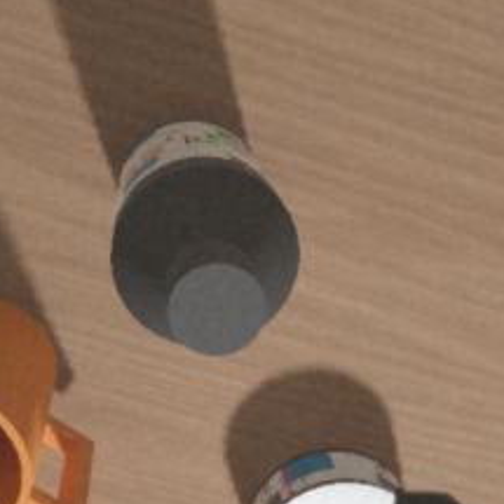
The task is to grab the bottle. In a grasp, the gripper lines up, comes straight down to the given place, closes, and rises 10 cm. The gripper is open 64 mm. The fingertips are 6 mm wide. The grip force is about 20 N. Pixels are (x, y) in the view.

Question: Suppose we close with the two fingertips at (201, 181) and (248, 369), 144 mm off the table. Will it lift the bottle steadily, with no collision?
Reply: Yes
